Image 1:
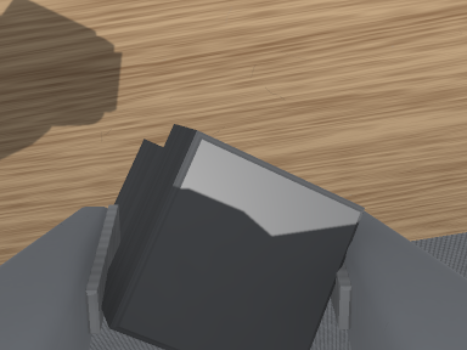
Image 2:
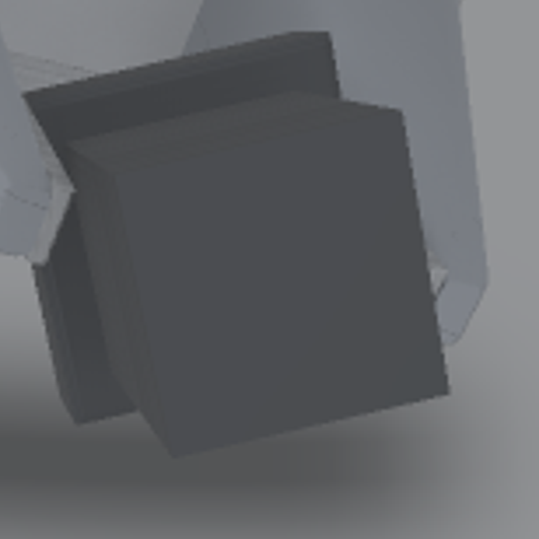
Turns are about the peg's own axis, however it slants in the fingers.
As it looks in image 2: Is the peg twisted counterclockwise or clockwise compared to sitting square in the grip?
counterclockwise

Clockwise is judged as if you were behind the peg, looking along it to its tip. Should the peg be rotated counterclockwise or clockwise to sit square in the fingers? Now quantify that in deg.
counterclockwise, 26 degrees

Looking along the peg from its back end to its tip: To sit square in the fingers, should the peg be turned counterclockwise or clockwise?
counterclockwise

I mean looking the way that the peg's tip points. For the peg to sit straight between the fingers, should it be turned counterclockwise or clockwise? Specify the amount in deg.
counterclockwise, 26 degrees
